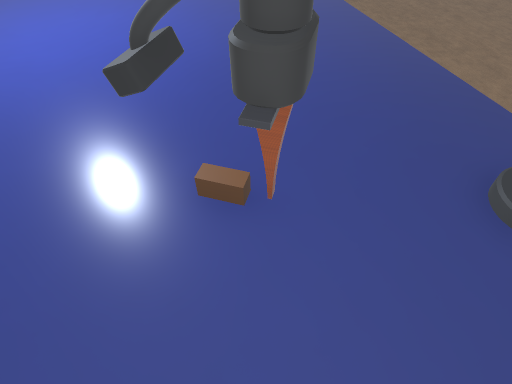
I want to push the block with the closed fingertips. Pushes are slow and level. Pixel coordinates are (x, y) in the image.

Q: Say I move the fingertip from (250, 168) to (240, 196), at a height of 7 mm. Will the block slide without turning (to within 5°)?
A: No
